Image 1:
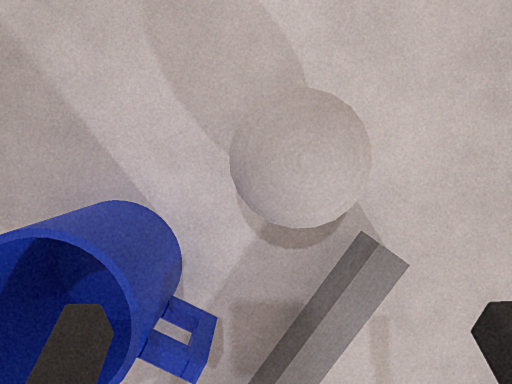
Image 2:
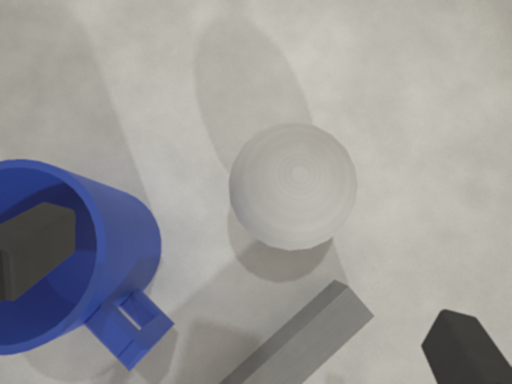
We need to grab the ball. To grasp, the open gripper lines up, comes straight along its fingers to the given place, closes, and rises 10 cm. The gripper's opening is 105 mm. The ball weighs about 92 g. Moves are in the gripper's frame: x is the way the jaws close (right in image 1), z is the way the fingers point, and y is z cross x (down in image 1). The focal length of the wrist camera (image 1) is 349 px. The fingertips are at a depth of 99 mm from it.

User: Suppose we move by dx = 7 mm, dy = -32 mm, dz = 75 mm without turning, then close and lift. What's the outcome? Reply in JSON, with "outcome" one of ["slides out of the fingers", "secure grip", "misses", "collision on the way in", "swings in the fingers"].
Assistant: {"outcome": "slides out of the fingers"}

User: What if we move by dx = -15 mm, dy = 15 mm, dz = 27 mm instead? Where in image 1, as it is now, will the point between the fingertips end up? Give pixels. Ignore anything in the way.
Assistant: (245, 277)

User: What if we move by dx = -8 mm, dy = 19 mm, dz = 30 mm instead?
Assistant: (261, 276)

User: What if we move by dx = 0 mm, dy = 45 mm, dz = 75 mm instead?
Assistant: (276, 243)

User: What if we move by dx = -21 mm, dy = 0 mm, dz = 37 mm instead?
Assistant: (227, 230)

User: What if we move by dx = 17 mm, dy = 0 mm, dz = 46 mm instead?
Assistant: (326, 213)

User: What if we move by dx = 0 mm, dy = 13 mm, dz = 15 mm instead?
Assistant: (286, 301)

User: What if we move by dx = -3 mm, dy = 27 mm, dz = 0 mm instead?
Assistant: (278, 366)

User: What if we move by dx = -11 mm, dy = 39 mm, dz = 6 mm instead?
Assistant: (254, 365)
